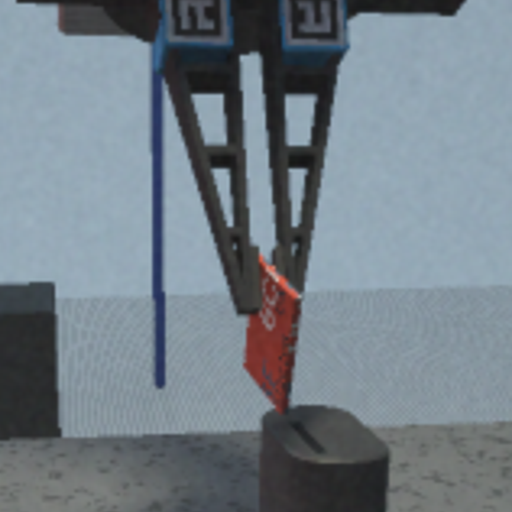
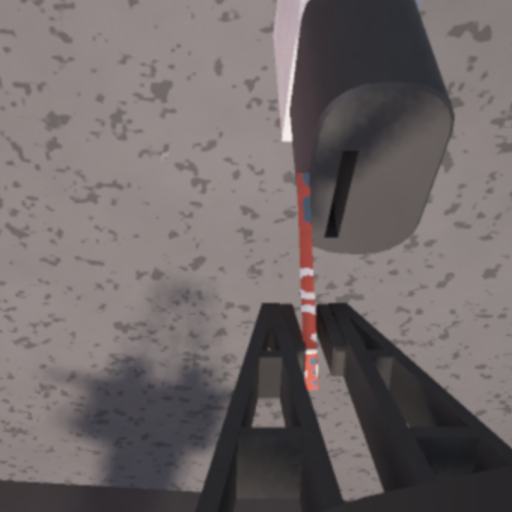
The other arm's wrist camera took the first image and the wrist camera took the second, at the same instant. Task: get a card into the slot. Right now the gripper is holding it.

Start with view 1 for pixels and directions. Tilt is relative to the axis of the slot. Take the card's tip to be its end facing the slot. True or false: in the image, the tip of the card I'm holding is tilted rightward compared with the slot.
False
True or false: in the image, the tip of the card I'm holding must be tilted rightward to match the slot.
True
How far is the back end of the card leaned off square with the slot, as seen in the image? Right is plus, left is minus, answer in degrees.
4°
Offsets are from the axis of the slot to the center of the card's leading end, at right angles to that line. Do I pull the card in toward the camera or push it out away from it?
Pull it in toward the camera, 5.1 mm.
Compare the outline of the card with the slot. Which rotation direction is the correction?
Clockwise
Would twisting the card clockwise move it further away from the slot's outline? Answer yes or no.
No
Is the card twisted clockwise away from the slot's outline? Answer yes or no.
No
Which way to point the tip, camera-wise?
Toward the camera.
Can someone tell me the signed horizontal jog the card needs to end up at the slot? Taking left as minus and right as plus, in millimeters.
+10.9 mm
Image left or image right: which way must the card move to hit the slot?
Image right
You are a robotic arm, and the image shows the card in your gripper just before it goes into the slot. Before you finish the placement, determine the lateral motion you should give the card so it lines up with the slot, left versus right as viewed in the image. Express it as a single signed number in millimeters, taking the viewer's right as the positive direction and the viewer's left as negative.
+10.9 mm
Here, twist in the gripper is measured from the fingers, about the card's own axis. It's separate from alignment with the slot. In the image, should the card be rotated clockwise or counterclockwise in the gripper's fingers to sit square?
clockwise
